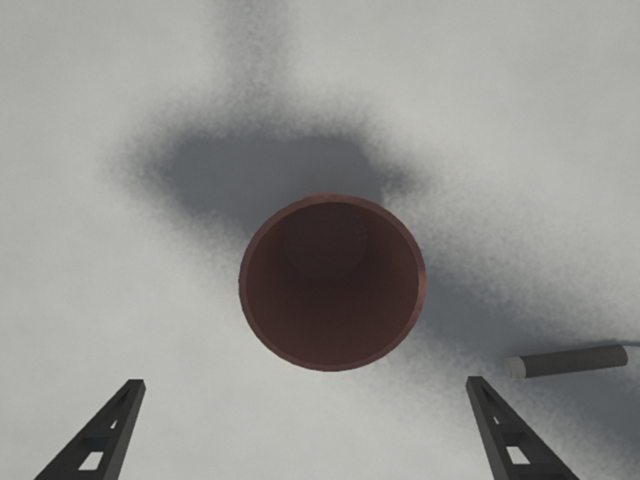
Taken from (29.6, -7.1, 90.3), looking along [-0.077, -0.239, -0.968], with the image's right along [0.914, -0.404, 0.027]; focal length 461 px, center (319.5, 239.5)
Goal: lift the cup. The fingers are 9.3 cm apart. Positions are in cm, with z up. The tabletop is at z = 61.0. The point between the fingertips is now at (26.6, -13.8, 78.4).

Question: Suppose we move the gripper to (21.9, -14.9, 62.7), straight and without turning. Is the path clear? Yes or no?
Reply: No

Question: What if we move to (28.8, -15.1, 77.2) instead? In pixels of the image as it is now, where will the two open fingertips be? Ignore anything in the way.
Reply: (238, 371) and (529, 369)

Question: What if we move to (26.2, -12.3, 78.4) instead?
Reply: (105, 347) and (435, 345)

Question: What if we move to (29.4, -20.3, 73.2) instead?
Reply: (320, 414) and (536, 412)

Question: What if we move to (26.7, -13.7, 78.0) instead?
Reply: (152, 372) and (463, 370)
